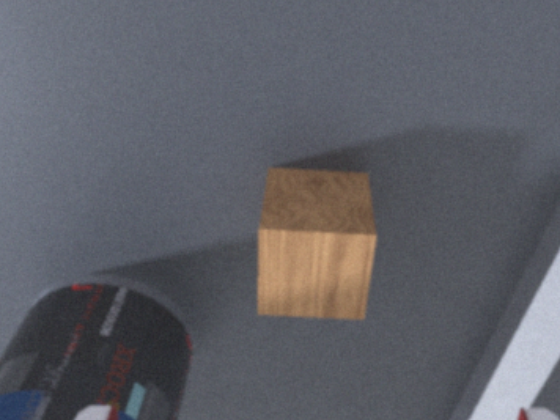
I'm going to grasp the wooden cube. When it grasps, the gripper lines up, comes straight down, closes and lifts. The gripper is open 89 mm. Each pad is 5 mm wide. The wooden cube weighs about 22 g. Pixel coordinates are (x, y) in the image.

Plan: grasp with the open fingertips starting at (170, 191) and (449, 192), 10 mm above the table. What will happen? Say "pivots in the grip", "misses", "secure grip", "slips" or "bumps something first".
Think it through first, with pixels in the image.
Way in: clear.
The fingers overlap it by 23 mm from their tips.
Width at the pads: 32 mm
Once gripped, the pads press on it head-on.
Weight: about 22 g
Center of mass: (314, 241), 16 mm horizontally from the middle of where it's gripped
The pads can hold that.
Answer: secure grip
